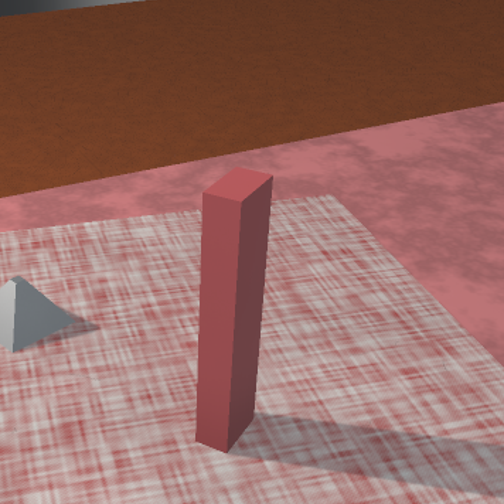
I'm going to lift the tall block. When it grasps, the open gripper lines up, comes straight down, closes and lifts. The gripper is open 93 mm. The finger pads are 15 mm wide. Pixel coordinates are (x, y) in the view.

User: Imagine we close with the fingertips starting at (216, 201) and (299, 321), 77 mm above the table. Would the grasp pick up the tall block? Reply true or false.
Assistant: false
